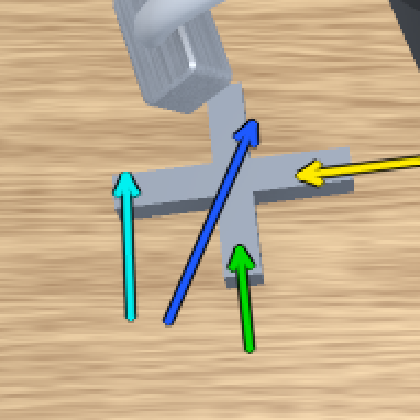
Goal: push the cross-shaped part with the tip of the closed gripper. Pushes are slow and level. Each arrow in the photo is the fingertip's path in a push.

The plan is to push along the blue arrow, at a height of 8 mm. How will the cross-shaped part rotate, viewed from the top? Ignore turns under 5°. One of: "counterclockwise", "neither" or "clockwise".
clockwise
